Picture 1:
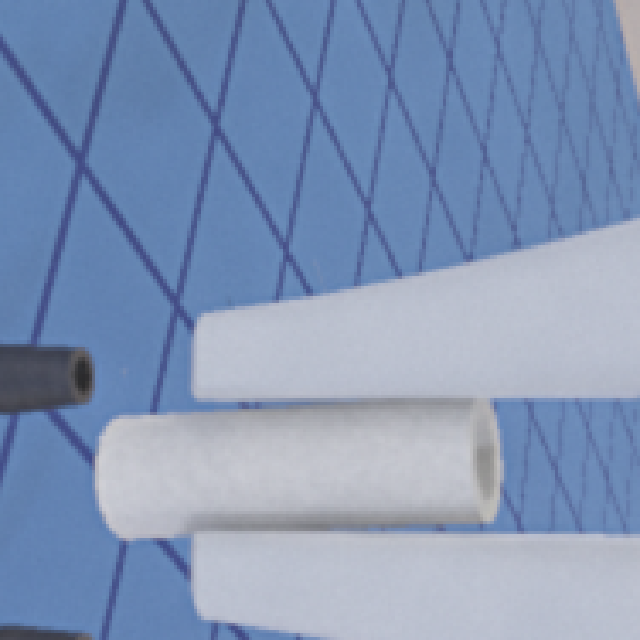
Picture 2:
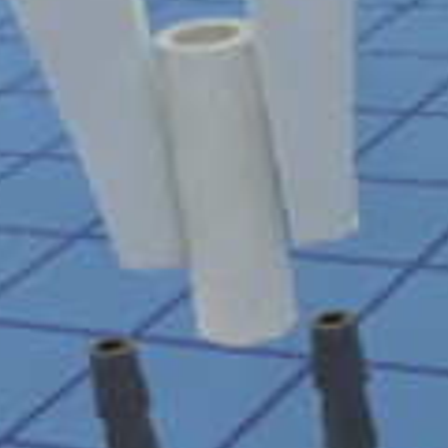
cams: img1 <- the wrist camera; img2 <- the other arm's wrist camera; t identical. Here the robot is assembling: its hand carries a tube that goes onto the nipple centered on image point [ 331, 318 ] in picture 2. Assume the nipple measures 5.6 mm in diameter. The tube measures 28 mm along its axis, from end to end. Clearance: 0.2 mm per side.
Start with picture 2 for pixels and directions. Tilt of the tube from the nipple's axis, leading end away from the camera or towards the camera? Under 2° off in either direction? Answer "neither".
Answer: neither

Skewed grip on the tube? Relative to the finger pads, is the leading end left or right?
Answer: Left

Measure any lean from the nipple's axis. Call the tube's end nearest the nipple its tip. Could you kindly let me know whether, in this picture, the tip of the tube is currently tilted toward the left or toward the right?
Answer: The tip is tilted toward the left.

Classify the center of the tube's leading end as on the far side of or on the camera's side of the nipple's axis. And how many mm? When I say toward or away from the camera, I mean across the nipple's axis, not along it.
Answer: 2.0 mm to the camera's side

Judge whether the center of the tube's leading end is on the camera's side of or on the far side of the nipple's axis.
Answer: Camera's side

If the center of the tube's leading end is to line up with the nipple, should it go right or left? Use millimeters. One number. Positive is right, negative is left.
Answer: 7.9
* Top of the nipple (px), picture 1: (82, 376)
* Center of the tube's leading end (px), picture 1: (120, 478)
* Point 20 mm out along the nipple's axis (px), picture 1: (334, 363)
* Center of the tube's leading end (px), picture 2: (247, 324)
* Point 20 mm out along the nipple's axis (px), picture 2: (300, 122)
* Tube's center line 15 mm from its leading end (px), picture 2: (226, 176)
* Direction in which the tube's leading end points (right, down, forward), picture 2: [0.08, 0.89, 0.45]
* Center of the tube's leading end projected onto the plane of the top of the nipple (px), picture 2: (250, 341)
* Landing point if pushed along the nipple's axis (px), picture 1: (100, 478)
